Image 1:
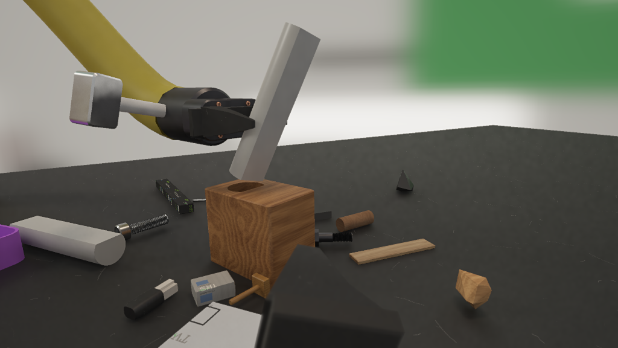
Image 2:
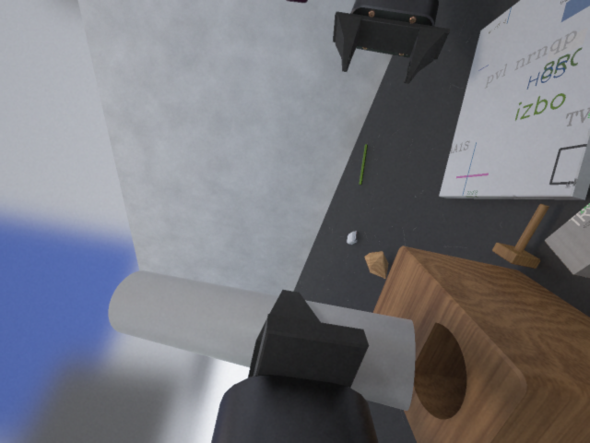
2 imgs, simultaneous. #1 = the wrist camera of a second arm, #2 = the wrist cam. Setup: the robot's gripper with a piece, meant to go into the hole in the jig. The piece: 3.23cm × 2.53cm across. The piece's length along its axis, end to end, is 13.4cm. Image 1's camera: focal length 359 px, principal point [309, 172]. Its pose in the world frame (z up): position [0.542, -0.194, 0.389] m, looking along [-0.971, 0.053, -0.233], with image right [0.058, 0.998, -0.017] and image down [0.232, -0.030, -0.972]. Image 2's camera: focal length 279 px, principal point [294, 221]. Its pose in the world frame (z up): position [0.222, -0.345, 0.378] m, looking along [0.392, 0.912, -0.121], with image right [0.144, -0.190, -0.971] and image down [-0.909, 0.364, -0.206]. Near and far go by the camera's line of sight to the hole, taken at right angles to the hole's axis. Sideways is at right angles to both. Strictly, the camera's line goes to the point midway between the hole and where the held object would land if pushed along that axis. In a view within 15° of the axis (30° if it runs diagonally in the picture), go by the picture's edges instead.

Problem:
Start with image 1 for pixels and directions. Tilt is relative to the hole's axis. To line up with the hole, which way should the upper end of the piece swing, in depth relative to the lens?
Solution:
Away from the lens

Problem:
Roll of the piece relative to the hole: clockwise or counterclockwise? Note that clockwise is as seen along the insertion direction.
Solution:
clockwise

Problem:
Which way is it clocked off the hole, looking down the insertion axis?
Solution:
Clockwise

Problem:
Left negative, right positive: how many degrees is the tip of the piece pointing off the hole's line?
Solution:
-23°

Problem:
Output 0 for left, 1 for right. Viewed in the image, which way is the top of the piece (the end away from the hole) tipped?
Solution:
1

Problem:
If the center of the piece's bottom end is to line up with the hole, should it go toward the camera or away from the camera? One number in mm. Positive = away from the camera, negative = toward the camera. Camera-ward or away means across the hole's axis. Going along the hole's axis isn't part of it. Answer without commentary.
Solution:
0.3

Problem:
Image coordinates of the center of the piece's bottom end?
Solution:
[246, 175]

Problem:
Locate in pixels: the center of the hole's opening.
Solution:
[245, 186]

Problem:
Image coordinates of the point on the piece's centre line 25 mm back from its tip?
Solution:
[256, 151]

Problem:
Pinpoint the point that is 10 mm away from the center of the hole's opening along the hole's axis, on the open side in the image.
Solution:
[245, 176]

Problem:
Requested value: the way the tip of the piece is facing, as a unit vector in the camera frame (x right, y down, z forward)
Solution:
[-0.39, 0.88, 0.25]

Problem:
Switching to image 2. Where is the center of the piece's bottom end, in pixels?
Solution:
[408, 362]

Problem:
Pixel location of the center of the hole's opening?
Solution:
[434, 367]

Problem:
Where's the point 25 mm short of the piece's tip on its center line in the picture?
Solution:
[344, 348]

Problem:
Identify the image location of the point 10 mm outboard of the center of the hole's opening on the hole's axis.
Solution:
[410, 363]

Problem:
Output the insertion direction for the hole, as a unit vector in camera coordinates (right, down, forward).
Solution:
[0.97, 0.21, 0.12]

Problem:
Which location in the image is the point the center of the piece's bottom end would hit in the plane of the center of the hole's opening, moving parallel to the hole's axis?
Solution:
[432, 366]

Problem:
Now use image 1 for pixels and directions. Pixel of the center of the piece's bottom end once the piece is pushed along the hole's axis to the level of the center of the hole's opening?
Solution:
[247, 186]
